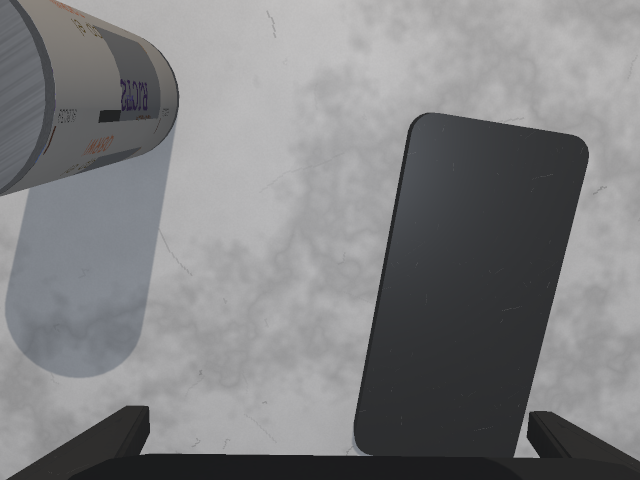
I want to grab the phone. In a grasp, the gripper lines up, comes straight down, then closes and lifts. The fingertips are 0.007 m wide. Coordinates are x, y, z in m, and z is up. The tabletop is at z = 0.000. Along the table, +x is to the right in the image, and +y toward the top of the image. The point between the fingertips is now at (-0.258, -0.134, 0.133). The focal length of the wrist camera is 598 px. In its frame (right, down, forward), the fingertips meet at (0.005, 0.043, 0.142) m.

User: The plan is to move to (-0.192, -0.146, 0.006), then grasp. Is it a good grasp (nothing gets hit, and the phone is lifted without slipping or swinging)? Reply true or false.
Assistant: true

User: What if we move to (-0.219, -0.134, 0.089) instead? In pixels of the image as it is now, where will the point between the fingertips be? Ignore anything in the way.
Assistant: (456, 348)

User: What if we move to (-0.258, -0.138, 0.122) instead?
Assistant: (337, 416)

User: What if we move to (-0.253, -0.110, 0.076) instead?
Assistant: (346, 263)

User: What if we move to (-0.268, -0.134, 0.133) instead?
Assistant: (296, 422)

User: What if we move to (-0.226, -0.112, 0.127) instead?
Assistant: (470, 326)

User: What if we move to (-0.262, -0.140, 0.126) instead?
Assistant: (320, 429)

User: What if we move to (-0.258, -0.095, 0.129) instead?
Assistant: (340, 259)

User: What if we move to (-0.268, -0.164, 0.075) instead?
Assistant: (300, 417)
